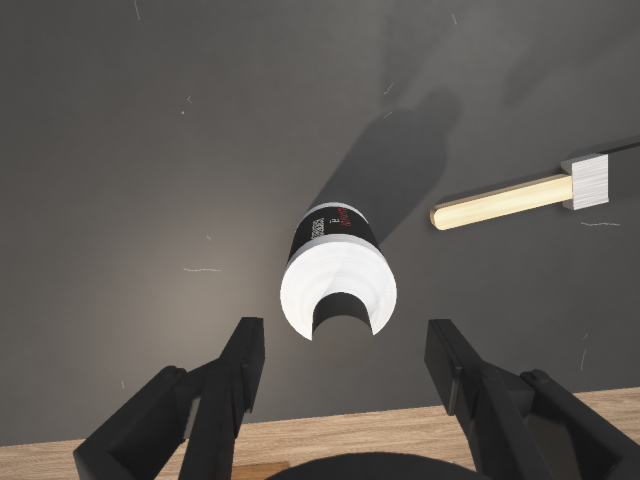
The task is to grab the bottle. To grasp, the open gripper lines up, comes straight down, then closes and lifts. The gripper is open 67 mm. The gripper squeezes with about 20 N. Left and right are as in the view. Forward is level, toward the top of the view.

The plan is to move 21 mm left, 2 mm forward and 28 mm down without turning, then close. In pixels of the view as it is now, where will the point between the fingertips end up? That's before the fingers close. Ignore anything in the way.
[298, 302]

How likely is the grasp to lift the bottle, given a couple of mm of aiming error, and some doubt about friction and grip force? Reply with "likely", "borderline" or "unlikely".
borderline
